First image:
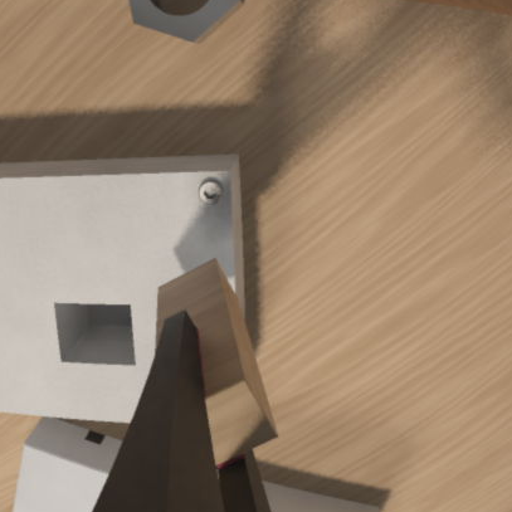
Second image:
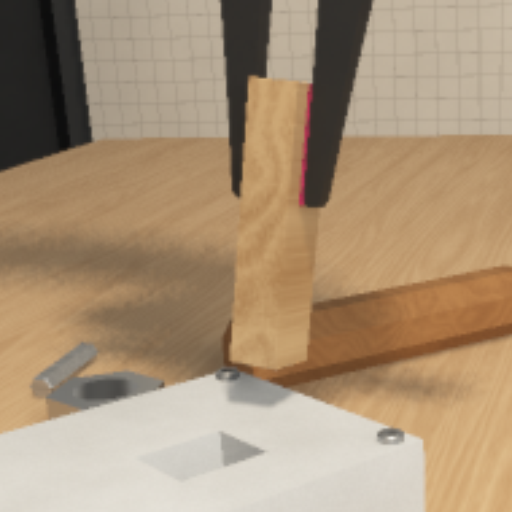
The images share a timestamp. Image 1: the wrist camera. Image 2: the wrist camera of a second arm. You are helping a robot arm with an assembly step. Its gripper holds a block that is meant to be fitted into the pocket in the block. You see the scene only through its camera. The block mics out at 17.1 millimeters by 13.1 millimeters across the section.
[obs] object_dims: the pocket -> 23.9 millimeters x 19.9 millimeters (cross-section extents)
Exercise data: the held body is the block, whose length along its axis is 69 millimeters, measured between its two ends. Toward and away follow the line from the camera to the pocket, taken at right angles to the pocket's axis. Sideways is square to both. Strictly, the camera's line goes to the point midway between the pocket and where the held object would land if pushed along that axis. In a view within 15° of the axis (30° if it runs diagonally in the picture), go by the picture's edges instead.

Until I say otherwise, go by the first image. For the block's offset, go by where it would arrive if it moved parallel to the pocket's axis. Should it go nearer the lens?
No
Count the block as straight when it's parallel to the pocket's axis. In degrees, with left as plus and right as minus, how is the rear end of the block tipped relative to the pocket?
-9°
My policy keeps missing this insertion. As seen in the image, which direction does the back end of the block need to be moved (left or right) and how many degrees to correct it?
Left, 9 degrees
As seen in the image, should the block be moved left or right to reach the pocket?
Left
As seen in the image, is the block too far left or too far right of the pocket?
Too far right
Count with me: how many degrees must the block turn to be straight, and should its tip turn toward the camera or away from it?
5 degrees, toward the camera.
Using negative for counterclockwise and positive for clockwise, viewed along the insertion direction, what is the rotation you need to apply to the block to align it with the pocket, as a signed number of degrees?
+25°
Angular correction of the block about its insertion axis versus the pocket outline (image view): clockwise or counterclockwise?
clockwise
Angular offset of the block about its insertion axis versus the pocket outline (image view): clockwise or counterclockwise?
counterclockwise
